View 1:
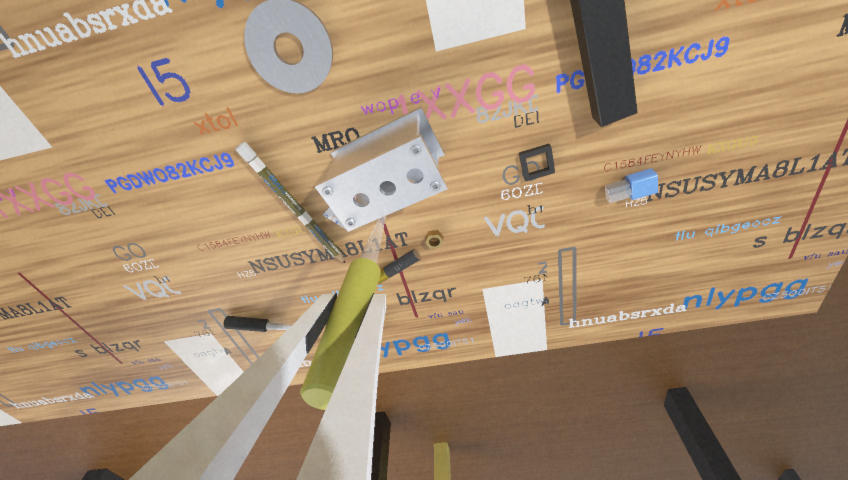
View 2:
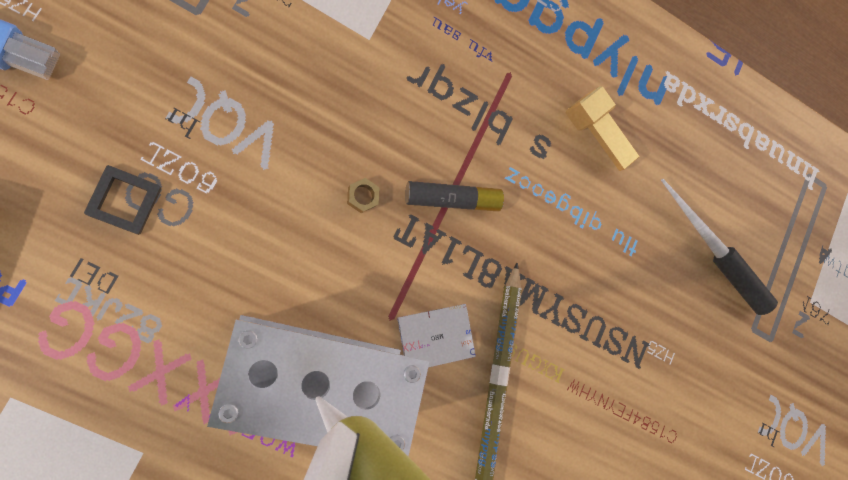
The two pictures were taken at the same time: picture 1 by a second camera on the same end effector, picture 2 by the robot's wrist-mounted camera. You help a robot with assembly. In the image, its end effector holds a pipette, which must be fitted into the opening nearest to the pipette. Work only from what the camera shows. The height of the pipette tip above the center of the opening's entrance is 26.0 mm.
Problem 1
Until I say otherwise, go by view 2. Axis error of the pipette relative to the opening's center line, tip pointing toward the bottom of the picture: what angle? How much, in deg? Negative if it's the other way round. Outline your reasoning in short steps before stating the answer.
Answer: Tip at (318, 399)
50 mm back along its center line: (355, 448)
If it were straight, that would be at (338, 436)
The difference has a component of 13.4 px toward the bottom of the picture
At about 4.6 px/mm, that's 13.4 / 4.6 = 2.9 mm
Its tail end leans asin(2.9 / 50) = 3° that way, so its tip points toward the top of the picture
=> -3
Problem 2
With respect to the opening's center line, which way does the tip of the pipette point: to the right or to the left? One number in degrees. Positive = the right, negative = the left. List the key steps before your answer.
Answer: Tip at (318, 399)
50 mm back along its center line: (355, 448)
If it were straight, that would be at (338, 436)
The difference has a component of 17.6 px to the right
At about 4.49 px/mm, that's 17.6 / 4.49 = 3.9 mm
Its tail end leans asin(3.9 / 50) = 4° that way, so its tip points to the left
=> -4
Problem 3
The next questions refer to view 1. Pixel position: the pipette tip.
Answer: (385, 210)
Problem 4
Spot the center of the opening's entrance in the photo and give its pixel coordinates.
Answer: (387, 188)
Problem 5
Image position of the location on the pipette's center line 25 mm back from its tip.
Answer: (375, 238)
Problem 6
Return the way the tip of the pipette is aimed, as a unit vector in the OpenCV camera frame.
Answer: [0.10, -0.60, 0.79]
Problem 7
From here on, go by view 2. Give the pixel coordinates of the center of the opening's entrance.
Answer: (315, 385)
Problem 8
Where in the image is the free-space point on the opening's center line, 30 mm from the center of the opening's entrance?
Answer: (324, 399)
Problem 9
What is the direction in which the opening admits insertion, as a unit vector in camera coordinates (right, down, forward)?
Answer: [-0.25, 0.09, 0.96]
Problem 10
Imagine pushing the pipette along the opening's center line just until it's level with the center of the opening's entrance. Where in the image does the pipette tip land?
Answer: (311, 386)
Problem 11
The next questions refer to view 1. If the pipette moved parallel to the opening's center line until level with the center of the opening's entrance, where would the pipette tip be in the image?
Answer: (388, 186)
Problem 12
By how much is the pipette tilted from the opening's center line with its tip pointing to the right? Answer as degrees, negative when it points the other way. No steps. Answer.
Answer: 5
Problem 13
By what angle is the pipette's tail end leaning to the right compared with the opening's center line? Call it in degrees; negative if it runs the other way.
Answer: -5
